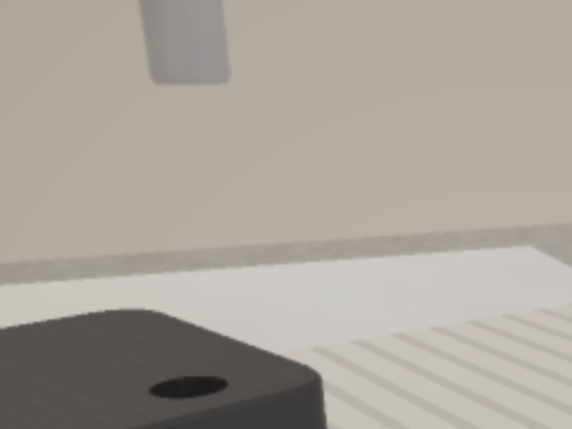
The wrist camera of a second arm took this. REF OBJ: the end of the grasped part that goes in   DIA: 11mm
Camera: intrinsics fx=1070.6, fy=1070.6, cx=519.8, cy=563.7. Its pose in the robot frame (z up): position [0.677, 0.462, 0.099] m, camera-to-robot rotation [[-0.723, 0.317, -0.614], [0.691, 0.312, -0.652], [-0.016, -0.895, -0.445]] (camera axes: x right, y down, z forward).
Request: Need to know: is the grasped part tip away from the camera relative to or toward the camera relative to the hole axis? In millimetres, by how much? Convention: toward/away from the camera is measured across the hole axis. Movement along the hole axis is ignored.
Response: away, 4 mm

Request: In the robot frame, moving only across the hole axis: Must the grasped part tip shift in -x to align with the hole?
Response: no

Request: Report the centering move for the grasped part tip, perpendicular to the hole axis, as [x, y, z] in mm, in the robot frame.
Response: [7.9, 0.9, 0.0]

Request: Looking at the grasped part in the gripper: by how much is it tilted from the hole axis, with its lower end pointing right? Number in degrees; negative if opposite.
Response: -0.7

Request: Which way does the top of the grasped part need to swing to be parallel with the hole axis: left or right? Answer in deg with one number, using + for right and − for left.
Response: -0.7

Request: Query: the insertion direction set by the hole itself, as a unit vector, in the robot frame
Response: [0.00, 0.00, -1.00]

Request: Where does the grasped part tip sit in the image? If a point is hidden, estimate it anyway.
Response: (191,84)

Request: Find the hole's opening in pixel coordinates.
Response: (189,387)

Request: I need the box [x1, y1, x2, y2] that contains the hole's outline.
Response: [148, 376, 228, 398]

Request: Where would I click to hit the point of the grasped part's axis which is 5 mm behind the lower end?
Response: (186,44)

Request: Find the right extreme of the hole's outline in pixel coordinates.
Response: (228,383)

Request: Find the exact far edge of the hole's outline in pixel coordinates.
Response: (188,376)

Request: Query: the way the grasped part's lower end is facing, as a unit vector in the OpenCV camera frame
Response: [0.01, 0.90, 0.43]

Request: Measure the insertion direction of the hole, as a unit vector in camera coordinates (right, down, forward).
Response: [0.02, 0.90, 0.44]

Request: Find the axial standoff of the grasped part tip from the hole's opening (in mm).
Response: 42 mm

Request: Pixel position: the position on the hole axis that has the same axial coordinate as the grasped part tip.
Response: (141,86)

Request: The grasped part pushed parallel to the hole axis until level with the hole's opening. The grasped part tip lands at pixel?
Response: (231,375)

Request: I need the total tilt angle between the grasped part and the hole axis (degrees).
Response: 1.3°
